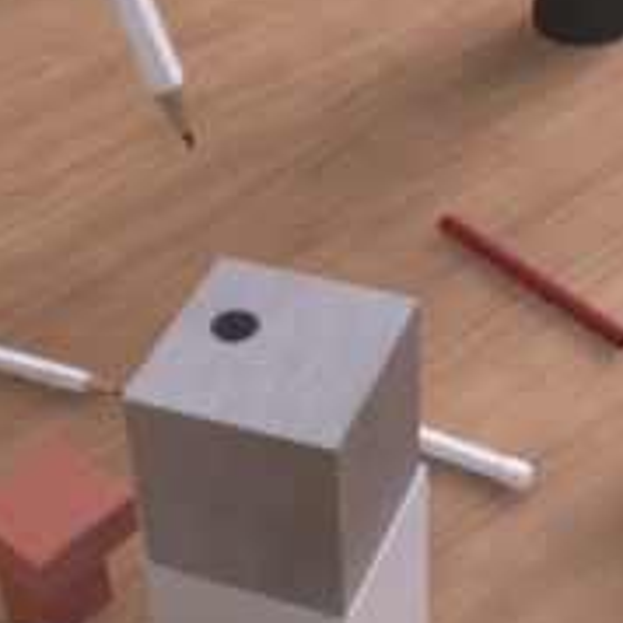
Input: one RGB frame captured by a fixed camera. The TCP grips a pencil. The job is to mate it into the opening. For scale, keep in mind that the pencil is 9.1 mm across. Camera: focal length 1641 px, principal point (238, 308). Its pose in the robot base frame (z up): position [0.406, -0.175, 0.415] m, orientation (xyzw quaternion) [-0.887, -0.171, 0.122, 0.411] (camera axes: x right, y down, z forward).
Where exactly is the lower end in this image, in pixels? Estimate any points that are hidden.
(192, 146)
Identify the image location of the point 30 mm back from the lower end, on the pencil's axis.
(142, 32)
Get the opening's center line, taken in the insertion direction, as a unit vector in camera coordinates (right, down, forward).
[0.08, 0.77, 0.63]
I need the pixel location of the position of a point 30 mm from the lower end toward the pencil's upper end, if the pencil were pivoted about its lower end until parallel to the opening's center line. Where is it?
(179, 32)
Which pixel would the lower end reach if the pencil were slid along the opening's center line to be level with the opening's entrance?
(207, 286)
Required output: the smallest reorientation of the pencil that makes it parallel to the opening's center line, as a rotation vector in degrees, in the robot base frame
[-1, 17, 0]
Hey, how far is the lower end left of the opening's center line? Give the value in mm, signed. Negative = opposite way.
5.5
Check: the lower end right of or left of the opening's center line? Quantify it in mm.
left, 5.5 mm
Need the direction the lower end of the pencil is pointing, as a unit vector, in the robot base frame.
[0.30, 0.01, -0.95]
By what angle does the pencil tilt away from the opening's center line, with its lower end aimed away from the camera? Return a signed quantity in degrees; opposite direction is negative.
-7.8
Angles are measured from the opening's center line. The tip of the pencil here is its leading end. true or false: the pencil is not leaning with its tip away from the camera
true
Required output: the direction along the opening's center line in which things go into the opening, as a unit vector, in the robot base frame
[0.00, 0.00, -1.00]
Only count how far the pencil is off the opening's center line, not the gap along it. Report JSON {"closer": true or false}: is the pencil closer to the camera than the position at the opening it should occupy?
{"closer": false}
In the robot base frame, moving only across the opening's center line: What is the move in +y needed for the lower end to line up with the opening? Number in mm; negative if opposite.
-11.7
